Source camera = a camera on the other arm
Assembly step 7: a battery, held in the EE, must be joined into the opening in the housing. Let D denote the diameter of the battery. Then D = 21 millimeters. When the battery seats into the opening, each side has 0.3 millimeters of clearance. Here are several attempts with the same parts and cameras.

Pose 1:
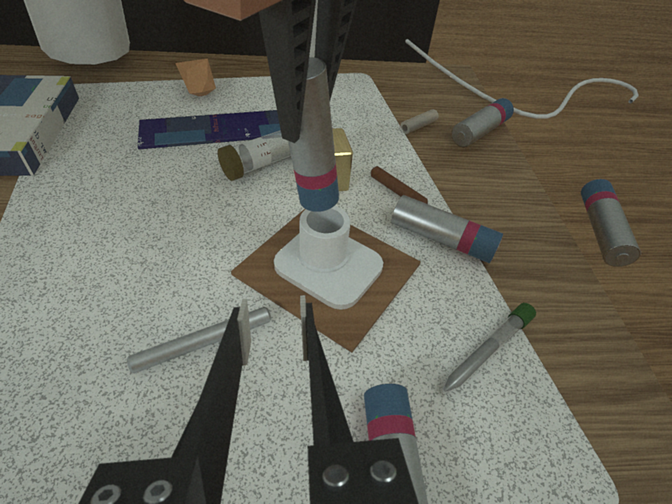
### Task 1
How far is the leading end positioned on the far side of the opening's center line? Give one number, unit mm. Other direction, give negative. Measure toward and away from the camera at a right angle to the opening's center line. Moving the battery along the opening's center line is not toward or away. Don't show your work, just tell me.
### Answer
-6.9
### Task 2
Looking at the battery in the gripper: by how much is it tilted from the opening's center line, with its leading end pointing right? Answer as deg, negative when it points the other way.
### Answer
9
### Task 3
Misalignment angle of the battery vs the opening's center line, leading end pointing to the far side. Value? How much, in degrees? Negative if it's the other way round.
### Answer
1
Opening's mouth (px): (325, 220)

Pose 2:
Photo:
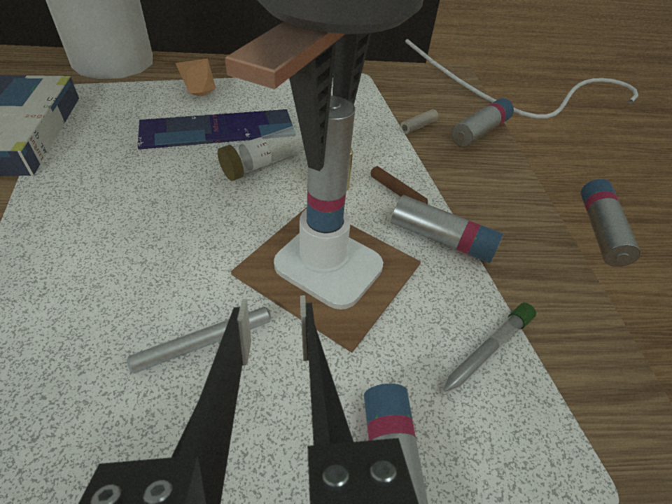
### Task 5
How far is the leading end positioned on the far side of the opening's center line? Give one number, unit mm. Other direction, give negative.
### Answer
-0.1
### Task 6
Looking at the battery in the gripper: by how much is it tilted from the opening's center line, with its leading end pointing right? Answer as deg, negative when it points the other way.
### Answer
0
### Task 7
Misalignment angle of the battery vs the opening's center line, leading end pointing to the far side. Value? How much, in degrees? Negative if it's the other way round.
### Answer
0
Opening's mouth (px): (325, 220)

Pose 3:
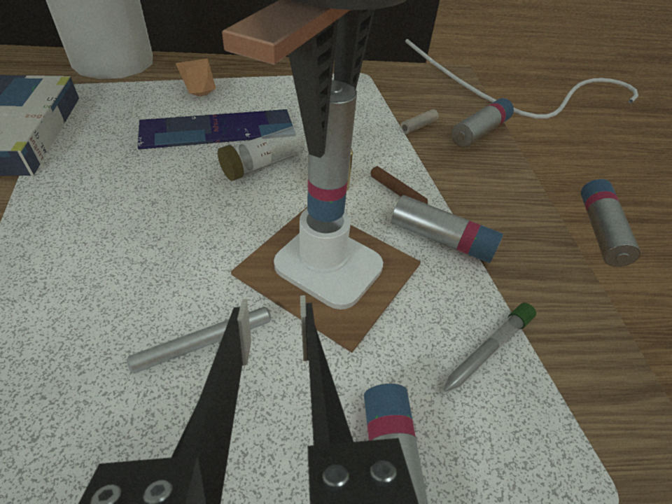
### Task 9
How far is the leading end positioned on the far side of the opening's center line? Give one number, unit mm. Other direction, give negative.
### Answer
0.0
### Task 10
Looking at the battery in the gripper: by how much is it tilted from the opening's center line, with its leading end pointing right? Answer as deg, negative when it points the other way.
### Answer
0
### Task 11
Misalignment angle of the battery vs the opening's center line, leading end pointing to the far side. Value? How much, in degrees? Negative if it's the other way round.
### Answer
0
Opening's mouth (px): (325, 220)

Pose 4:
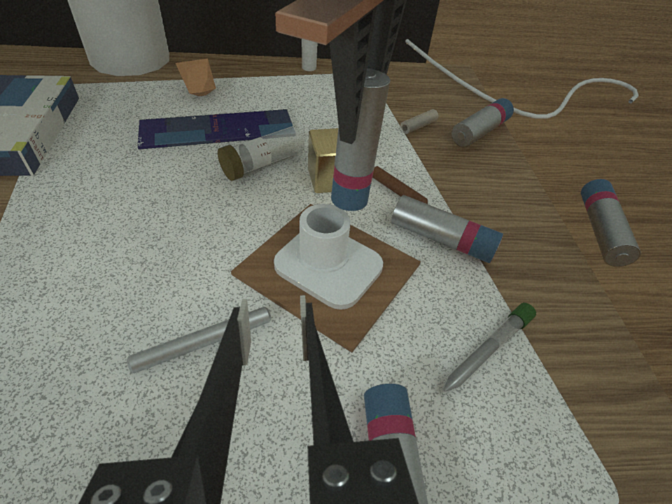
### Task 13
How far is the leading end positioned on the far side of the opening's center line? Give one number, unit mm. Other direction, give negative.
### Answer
6.4
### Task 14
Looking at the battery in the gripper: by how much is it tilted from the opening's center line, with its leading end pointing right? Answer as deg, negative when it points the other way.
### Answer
-1
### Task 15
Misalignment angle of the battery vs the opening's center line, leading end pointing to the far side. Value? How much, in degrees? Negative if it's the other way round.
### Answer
-3
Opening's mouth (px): (325, 220)

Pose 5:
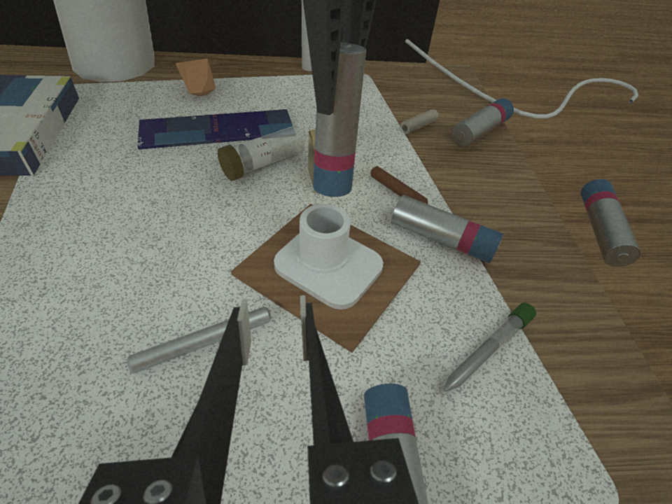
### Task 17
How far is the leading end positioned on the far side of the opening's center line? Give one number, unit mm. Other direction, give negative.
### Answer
2.1
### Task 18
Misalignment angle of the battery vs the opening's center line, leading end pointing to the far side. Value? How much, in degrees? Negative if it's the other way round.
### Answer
-11
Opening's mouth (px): (325, 220)

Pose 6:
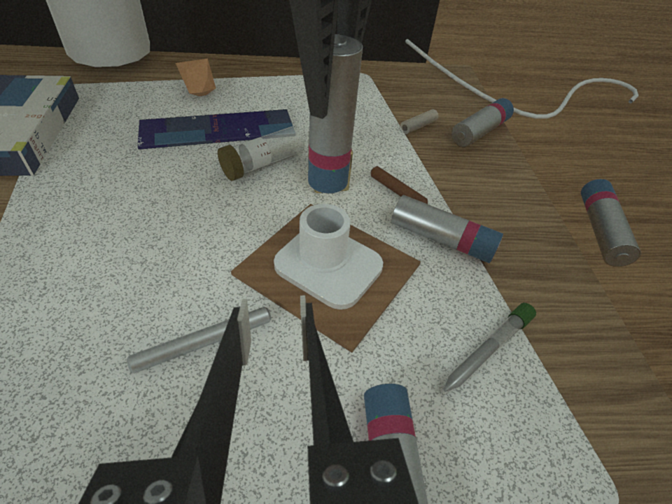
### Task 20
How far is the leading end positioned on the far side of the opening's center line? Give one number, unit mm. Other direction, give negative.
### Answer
0.0
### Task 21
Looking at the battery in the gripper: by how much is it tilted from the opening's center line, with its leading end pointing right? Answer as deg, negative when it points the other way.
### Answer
0
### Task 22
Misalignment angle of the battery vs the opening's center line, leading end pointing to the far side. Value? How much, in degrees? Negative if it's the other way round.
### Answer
0
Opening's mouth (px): (325, 220)

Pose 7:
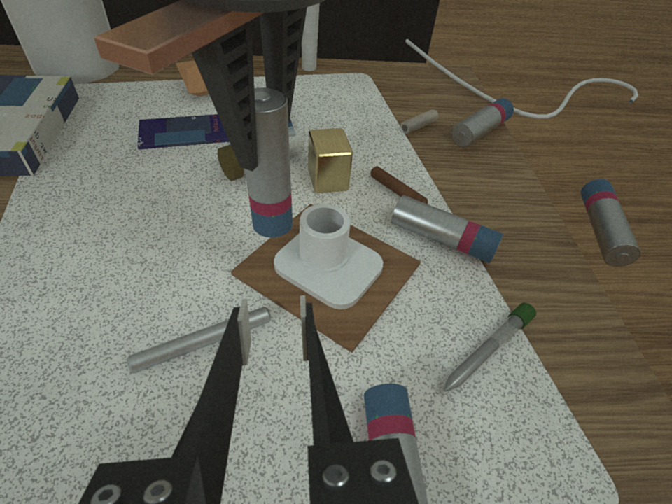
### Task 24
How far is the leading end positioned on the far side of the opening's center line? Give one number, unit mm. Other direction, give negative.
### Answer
-14.9
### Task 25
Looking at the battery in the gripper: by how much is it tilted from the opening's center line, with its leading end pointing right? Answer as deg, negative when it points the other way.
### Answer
2
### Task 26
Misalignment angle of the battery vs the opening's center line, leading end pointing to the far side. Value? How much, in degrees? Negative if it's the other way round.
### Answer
-1
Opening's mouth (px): (325, 220)

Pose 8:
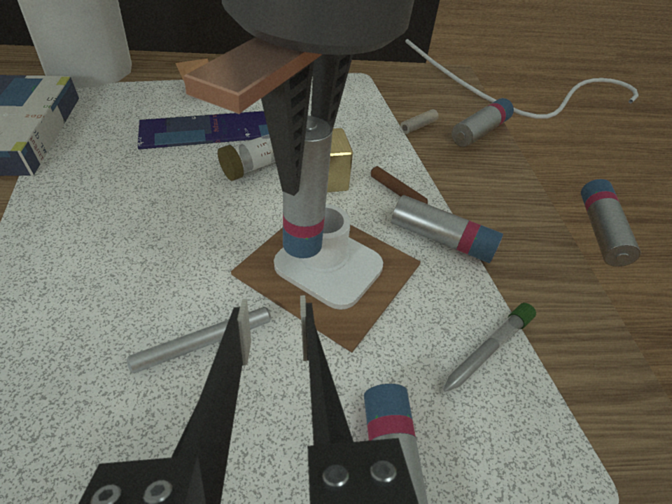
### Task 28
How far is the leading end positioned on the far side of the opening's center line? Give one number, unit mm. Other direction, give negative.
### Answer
-21.2
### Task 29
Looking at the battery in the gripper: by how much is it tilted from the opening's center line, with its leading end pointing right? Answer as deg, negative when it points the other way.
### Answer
-1
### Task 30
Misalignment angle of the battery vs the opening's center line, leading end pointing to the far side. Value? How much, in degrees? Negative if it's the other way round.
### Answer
-2
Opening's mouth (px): (325, 220)
